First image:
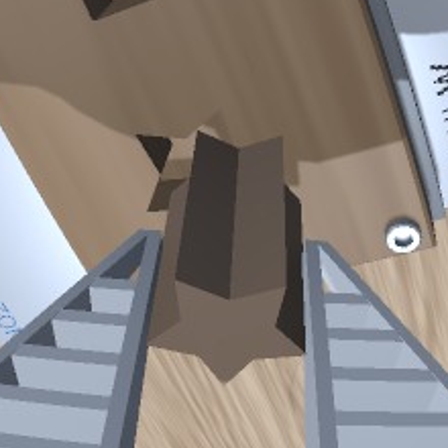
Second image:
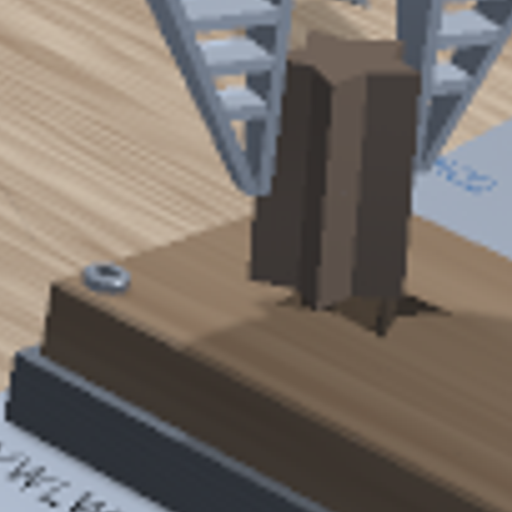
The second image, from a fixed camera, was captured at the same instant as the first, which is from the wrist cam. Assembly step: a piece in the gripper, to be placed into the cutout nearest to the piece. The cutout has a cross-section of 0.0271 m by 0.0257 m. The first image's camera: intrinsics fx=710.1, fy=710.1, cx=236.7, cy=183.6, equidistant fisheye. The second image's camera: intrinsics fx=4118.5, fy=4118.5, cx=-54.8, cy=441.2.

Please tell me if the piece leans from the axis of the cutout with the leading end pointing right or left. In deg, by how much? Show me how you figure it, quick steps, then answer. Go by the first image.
Leading end at (237, 179)
30 mm back along its center line: (228, 308)
If it were straight, that would be at (209, 296)
The difference has a component of 22.3 px right
At about 7.21 px/mm, that's 22.3 / 7.21 = 3.1 mm
Its tail end leans asin(3.1 / 30) = 6° that way, so its leading end points left
Answer: Left, 6°

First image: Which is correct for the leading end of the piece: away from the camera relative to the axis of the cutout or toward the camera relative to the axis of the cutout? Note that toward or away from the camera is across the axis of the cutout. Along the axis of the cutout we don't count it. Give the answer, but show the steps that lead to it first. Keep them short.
The first image: leading end at (237, 179), cutout at (202, 175)
The second image: leading end at (329, 279), cutout at (356, 295)
Let g be the gap along the axis, d the offset away from the first image's camera, and s the offset to the right in the first image
s ≈ 6.0 mm
In the first image it looks -1.1 mm out along the axis: 0.55 g + 0.83 d - 0.04 s = -1.1
In the second image it looks 1.5 mm out along the axis: 0.91 g + 0.38 d - 0.15 s = 1.5
Solving: g = 4.2 mm, d = -3.8 mm
Answer: Toward

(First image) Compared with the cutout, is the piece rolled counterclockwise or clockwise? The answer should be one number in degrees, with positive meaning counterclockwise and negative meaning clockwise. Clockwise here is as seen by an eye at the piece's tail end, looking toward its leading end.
-25

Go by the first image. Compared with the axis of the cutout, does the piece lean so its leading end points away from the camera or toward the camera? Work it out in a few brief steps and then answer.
Leading end at (237, 179)
30 mm back along its center line: (228, 308)
If it were straight, that would be at (209, 296)
The difference has a component of 7.8 px away from the camera
At about 5.25 px/mm, that's 7.8 / 5.25 = 1.5 mm
Its tail end leans asin(1.5 / 30) = 3° that way, so its leading end points toward the camera
Answer: Toward

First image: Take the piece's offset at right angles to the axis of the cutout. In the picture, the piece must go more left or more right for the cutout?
More left

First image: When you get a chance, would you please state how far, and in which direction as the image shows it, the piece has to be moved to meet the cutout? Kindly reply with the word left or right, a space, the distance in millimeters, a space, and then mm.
left 6.0 mm
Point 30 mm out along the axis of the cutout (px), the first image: (168, 284)
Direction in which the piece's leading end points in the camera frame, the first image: [0.04, -0.60, 0.80]
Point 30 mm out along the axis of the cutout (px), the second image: (394, 109)
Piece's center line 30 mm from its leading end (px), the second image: (343, 86)
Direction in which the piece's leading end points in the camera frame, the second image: [-0.03, 0.90, 0.44]
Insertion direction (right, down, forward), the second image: [-0.14, 0.88, 0.46]
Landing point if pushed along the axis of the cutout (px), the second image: (324, 305)
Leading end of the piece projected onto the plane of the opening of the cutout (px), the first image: (240, 166)
